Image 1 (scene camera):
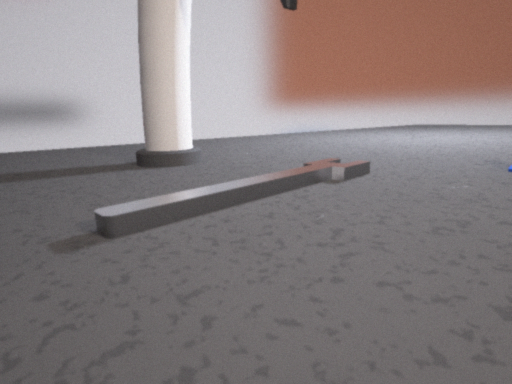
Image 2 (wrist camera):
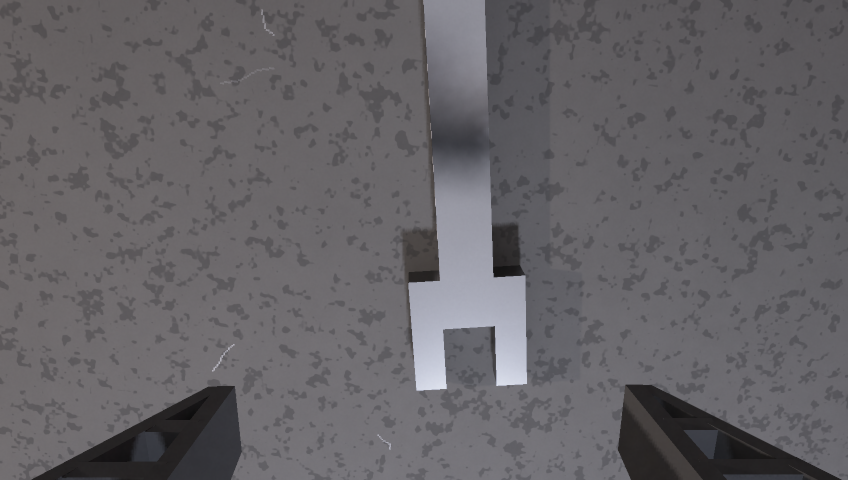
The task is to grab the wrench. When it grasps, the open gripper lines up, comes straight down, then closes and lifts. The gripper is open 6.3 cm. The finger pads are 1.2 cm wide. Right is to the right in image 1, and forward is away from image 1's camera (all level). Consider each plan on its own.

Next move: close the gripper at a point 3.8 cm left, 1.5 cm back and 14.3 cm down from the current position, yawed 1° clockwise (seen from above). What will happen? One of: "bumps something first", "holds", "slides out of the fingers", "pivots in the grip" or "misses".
holds

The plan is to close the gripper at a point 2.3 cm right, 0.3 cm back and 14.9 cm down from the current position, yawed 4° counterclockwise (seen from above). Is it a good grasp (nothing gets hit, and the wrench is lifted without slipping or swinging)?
No

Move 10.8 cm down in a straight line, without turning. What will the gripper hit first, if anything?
Nothing

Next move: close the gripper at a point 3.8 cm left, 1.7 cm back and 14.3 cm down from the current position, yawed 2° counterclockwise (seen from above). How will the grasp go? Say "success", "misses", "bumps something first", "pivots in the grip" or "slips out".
success

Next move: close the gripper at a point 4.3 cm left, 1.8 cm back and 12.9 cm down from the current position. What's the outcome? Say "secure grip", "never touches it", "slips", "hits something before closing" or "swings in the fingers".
never touches it

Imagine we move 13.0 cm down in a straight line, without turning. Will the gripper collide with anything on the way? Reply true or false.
false

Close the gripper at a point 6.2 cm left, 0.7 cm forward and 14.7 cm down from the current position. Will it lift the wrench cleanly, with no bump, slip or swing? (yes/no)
no

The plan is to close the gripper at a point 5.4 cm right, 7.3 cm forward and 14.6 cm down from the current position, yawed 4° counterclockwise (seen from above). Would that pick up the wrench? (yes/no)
no

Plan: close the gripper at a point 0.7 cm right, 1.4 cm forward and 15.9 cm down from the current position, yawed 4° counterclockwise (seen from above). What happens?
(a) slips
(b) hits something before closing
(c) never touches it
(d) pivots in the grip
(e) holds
b

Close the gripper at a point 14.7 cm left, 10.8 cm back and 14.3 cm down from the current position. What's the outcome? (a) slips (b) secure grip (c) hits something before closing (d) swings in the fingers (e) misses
d
